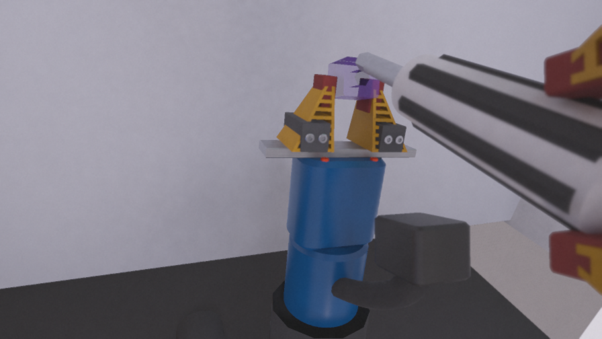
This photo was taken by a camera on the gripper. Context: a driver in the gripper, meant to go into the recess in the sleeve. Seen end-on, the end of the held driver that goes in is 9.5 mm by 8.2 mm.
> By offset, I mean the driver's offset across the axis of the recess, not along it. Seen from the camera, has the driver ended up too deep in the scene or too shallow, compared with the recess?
Too shallow
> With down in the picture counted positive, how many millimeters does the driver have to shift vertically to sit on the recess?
8.4 mm
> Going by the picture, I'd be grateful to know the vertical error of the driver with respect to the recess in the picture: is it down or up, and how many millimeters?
Up, 8.4 mm
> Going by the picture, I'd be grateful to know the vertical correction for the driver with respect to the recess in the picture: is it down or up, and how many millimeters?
Down, 8.4 mm
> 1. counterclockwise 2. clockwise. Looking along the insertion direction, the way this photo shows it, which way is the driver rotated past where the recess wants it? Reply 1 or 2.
1
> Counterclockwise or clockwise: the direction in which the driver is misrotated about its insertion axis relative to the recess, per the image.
counterclockwise
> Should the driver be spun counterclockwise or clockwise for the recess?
Clockwise
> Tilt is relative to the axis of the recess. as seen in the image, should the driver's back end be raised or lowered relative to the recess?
it should be raised.
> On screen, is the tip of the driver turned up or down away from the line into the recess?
up
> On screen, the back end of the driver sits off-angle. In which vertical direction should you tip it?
Up
